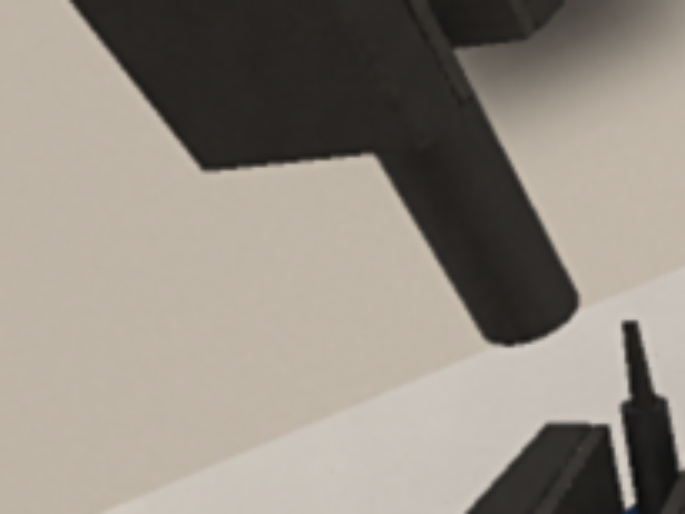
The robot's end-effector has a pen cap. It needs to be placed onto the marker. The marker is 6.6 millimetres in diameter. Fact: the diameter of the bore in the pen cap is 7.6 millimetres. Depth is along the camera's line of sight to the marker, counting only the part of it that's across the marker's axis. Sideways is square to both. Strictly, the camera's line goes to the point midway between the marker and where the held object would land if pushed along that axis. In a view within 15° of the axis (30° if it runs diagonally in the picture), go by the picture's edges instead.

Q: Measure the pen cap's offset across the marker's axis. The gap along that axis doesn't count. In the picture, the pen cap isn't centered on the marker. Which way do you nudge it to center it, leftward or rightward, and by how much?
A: Rightward, 10.2 mm
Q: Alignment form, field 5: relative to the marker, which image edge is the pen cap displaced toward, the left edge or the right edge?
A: Left edge
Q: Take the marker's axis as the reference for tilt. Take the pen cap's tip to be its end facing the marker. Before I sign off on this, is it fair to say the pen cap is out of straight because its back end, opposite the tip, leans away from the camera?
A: No
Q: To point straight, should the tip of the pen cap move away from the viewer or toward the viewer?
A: toward
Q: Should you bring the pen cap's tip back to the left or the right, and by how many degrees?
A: The left, 14°
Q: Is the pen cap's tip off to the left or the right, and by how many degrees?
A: The right, 14°
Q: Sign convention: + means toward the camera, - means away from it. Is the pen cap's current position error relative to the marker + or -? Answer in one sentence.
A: The error is +.
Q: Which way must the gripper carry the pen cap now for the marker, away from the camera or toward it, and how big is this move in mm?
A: Away from the camera, 15.6 mm.
